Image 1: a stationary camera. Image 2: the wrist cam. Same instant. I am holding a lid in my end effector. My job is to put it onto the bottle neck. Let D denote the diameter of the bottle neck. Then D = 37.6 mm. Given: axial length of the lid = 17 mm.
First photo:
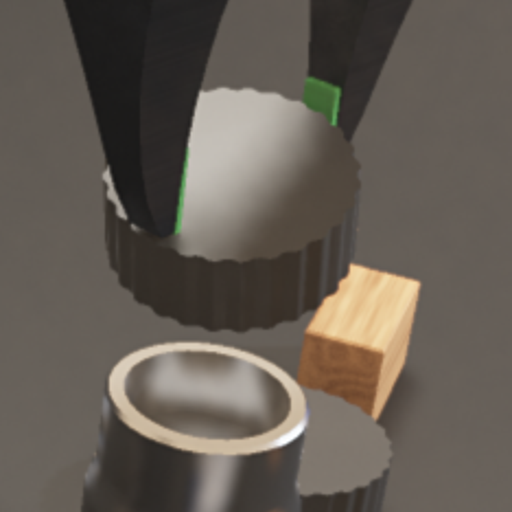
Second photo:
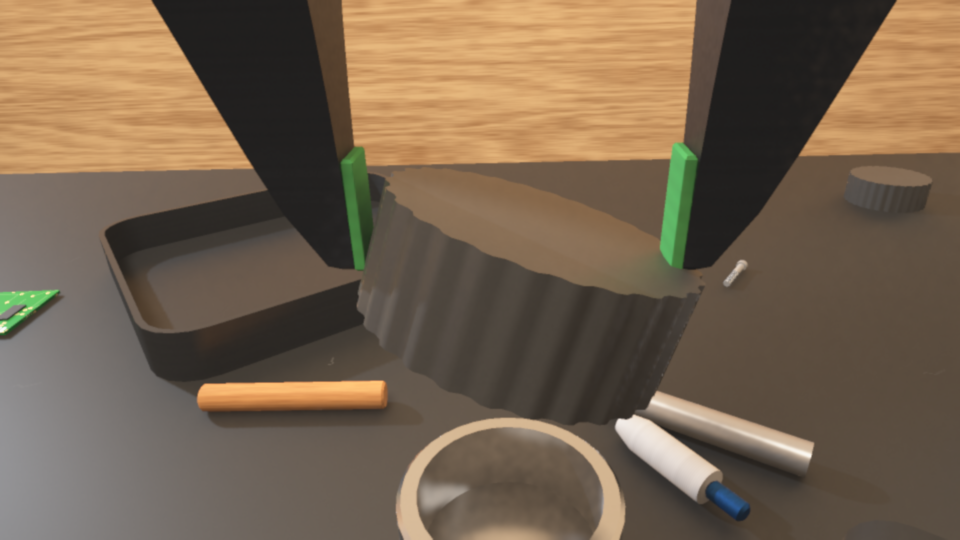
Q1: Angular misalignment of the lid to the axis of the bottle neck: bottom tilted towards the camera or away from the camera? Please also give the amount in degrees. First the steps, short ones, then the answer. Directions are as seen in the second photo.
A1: If it were straight, the lid would be seen about 59° from end-on
It's seen about 66° from end-on
Its back end leans 66 - 59 = 7° away from the camera, so its bottom points towards the camera
Final answer: towards, 7 degrees
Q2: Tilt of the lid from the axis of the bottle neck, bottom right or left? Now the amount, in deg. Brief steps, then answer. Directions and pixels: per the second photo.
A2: Bottom at (508, 328)
10 mm back along its center line: (529, 265)
If it were straight, that would be at (507, 265)
The difference has a component of 22.3 px right
At about 7.32 px/mm, that's 22.3 / 7.32 = 3.0 mm
Its back end leans asin(3.0 / 10) = 17° that way, so its bottom points left
Final answer: left, 17 degrees
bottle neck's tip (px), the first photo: (207, 393)
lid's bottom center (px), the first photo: (230, 241)
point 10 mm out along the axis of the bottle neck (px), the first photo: (214, 345)
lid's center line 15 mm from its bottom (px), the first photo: (231, 177)
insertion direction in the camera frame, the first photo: [-0.11, 0.88, 0.46]
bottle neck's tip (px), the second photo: (509, 489)
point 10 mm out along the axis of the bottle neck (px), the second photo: (509, 442)
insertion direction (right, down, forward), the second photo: [0.03, 0.90, 0.43]
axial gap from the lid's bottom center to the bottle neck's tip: 31.0 mm
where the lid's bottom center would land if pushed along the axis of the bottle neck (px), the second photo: (509, 489)
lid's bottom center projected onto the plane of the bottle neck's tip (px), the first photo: (207, 393)
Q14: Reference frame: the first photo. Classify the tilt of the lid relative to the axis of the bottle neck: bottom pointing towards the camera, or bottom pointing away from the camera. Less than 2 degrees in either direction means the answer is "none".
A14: away
